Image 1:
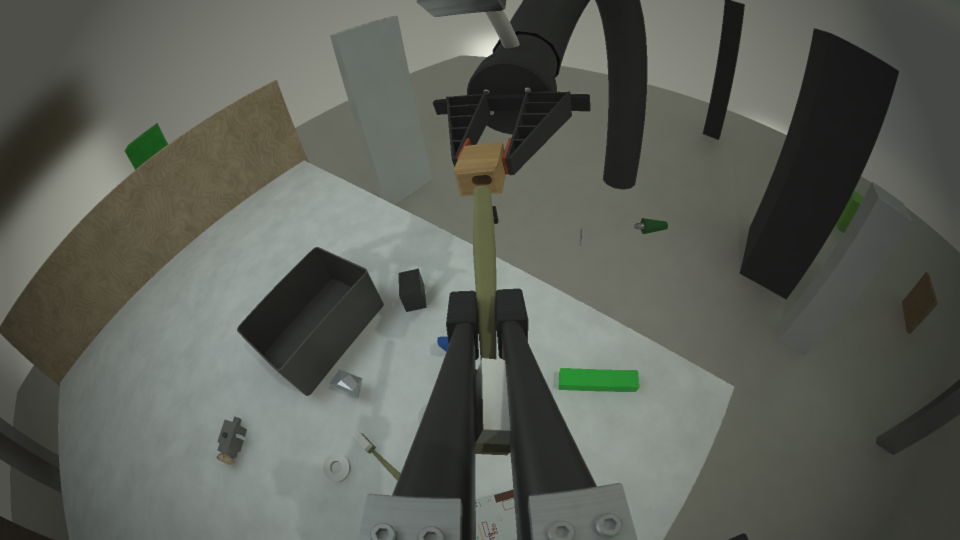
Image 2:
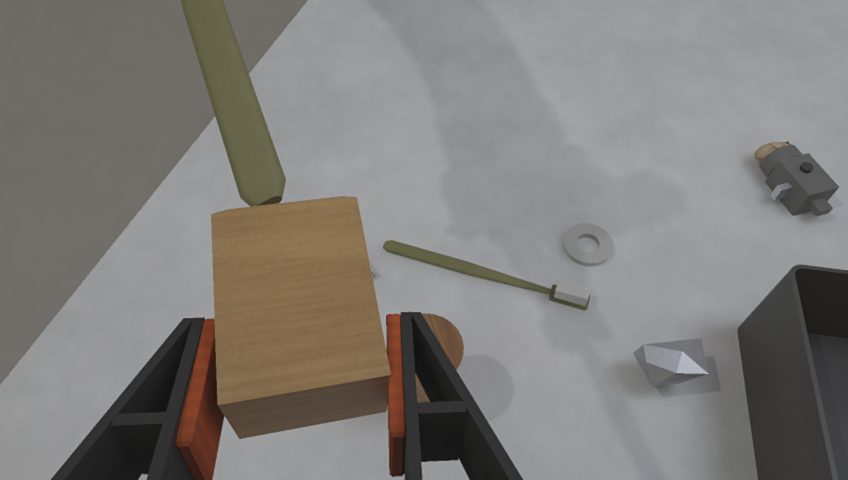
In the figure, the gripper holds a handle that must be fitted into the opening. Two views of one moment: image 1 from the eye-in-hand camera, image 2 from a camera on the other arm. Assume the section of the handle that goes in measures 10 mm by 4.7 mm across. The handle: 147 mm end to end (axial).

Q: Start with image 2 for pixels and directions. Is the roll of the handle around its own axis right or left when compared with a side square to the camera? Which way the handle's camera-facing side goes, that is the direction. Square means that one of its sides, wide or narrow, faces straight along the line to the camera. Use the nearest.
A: left
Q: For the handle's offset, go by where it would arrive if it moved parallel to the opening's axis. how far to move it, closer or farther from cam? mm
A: closer, 2.2 mm
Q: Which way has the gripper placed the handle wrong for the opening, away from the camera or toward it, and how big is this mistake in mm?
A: Away from the camera, 2.2 mm.
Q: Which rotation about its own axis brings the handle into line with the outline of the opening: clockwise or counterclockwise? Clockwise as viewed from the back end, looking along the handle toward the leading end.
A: counterclockwise
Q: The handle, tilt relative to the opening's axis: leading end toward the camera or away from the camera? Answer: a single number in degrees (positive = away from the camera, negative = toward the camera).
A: 2
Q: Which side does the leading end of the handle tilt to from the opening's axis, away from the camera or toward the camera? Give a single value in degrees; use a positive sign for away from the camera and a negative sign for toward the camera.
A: 2
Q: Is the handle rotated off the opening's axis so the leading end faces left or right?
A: right
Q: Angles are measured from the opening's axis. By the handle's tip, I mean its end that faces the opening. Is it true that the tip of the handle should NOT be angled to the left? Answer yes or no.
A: no
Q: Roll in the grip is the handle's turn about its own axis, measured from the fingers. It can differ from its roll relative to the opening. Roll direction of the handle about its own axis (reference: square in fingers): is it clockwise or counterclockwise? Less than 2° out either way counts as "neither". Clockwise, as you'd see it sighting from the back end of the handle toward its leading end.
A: clockwise
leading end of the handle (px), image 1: [482, 188]
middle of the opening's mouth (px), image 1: [481, 180]
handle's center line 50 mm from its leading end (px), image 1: [484, 237]
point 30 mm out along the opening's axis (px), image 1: [473, 209]
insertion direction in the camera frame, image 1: [0.15, -0.71, 0.69]
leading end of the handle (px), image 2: [268, 203]
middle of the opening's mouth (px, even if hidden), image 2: [272, 220]
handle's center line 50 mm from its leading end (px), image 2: [212, 34]
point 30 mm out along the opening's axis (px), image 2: [261, 108]
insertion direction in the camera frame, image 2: [0.21, 0.83, -0.51]
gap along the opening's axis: 5.7 mm
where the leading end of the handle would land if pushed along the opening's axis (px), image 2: [270, 227]
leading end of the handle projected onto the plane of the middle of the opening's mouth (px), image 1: [483, 183]
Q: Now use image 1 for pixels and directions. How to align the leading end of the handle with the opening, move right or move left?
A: left
